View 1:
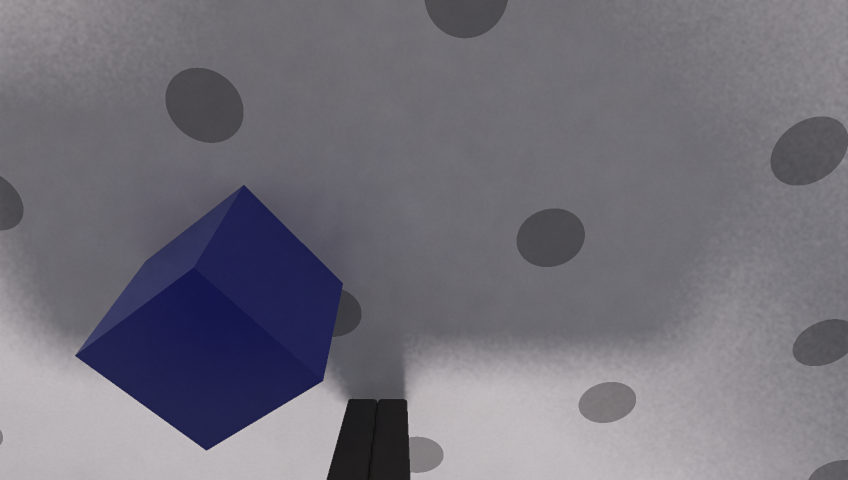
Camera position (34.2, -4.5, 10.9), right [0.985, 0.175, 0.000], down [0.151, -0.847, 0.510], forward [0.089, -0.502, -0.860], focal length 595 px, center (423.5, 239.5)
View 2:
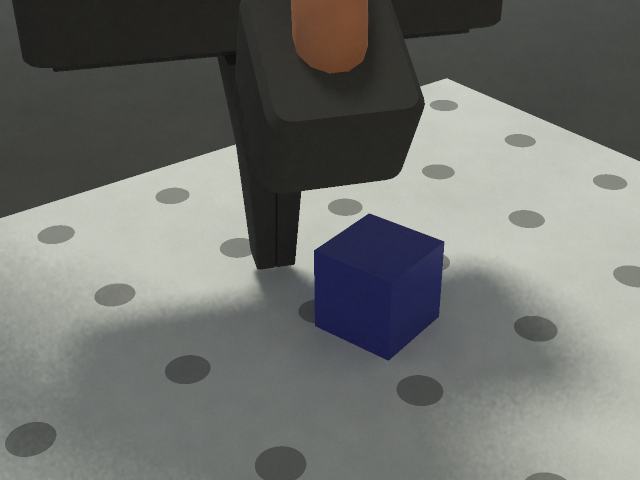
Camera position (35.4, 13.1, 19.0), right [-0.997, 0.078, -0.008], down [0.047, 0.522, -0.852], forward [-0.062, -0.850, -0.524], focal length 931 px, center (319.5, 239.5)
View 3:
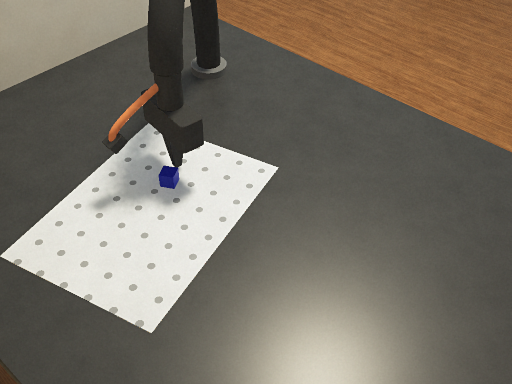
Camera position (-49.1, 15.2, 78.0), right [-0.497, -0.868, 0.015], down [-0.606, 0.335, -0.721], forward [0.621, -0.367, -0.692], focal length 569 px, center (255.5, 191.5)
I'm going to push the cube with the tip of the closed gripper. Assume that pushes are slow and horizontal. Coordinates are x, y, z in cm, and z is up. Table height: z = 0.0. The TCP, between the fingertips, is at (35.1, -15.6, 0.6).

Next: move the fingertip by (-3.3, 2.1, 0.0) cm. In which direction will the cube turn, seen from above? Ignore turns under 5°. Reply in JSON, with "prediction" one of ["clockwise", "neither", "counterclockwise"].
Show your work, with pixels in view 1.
The push goes from (378, 416) to (243, 330).
In view 1, it goes mostly left.
The center of mass is at (225, 315). Projected to the push's height, it's at (237, 289).
The push's line passes below the center of mass.
Pushing left, below the center of mass, turns it clockwise.
Answer: {"prediction": "clockwise"}
